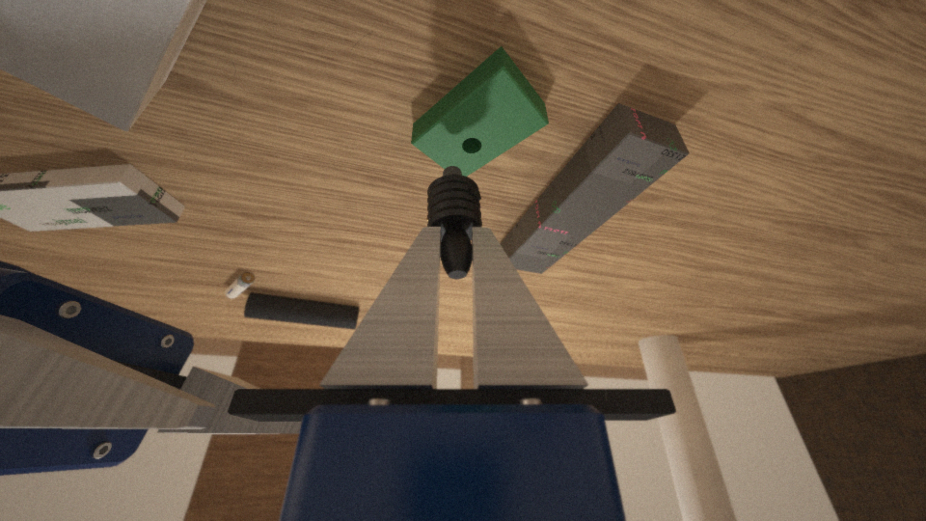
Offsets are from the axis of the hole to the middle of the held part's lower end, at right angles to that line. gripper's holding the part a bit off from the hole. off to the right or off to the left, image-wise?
to the left
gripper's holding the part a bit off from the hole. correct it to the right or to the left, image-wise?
to the right
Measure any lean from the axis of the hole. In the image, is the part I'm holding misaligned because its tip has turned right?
No
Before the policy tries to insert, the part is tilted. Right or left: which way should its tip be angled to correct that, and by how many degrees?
Right, 2.9 degrees
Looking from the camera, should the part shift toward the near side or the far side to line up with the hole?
Near side
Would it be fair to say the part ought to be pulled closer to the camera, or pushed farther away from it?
pulled
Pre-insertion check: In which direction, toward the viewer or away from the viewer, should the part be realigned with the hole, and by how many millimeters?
Toward the viewer, 2 mm
